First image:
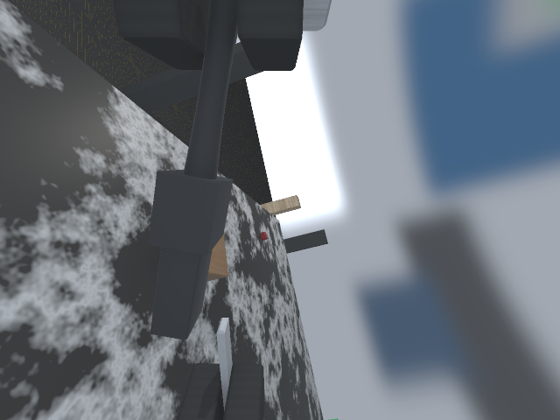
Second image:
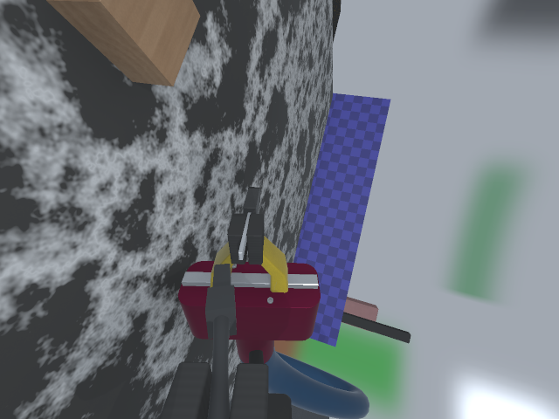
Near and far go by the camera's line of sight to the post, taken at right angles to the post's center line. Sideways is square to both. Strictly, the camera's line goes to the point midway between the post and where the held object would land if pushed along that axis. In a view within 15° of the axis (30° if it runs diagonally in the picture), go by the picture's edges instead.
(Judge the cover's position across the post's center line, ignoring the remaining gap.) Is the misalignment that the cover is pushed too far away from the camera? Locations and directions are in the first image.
No

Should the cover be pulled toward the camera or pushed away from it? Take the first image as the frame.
pushed

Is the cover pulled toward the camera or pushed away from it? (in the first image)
pulled

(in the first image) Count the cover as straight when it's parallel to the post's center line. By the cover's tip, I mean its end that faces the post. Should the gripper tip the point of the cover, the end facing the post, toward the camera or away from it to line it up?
Away from it

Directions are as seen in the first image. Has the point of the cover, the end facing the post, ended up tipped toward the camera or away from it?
Toward the camera

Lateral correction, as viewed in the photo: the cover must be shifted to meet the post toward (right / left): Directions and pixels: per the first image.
Right

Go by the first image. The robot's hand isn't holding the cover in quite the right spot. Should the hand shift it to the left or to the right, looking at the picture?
It should shift it to the right.

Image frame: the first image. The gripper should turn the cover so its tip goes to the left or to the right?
So the tip goes to the right.

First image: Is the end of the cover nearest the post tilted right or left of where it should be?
left

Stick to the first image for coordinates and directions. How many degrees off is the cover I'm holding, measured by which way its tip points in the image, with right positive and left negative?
-14°
